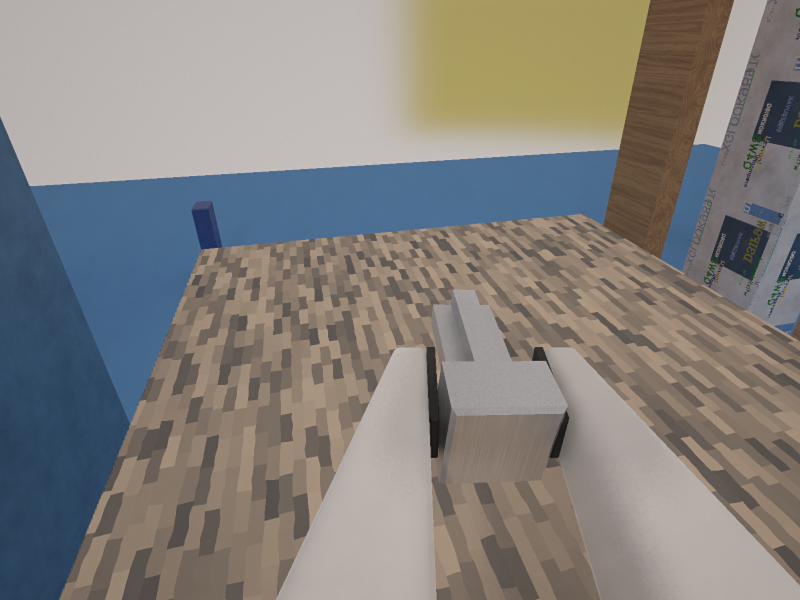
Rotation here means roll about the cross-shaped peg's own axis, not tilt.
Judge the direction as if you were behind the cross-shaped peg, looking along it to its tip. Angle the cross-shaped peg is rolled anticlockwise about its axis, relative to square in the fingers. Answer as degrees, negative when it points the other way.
-4
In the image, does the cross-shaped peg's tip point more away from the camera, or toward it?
Away
